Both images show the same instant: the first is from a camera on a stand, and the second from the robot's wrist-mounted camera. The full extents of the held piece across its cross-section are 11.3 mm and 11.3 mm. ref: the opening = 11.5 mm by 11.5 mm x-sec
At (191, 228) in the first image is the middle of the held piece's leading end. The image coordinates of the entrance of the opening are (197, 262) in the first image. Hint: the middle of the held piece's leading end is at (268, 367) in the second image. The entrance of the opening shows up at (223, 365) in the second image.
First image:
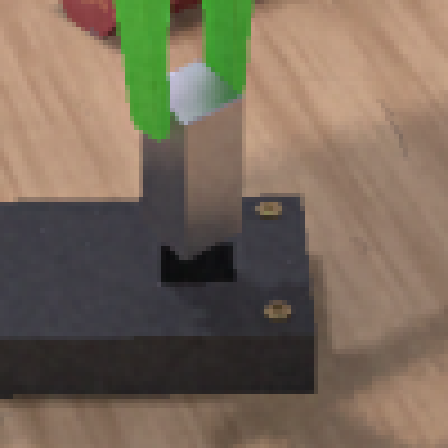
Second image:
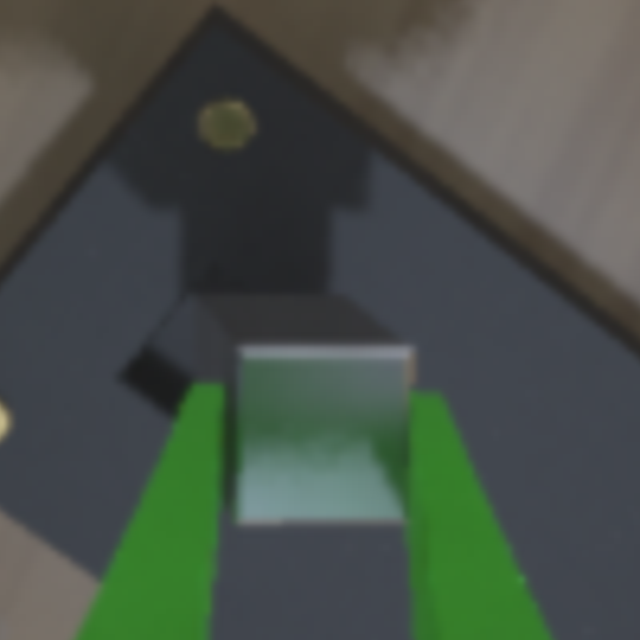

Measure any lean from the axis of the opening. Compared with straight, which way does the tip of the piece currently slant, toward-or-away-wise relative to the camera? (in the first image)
Away from the camera

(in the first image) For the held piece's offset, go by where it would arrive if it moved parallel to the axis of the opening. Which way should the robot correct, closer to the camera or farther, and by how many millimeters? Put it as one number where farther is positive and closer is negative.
+4.3 mm

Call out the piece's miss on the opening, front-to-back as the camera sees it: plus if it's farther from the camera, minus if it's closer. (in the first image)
-4.3 mm
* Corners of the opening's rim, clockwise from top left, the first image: (160, 244), (232, 243), (234, 281), (161, 282)
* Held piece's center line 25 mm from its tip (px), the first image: (192, 105)
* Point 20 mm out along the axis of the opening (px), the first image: (195, 154)
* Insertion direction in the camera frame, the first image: [0.05, 0.88, 0.47]
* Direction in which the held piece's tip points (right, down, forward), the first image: [0.04, 0.78, 0.63]
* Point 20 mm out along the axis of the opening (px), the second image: (224, 453)
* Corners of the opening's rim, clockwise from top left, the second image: (211, 267), (325, 353), (234, 462), (120, 377)
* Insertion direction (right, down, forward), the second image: [-0.10, -0.22, 0.97]
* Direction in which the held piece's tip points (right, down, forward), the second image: [-0.21, -0.06, 0.98]
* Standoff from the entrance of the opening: 9.1 mm
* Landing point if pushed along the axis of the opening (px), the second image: (265, 332)
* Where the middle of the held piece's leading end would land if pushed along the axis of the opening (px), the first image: (192, 277)

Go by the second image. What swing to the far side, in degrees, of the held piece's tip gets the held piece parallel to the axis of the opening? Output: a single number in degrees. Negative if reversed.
-9

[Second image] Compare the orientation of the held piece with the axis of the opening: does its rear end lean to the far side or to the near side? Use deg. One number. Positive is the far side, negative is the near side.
-9

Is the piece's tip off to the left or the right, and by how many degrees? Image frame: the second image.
The left, 6°
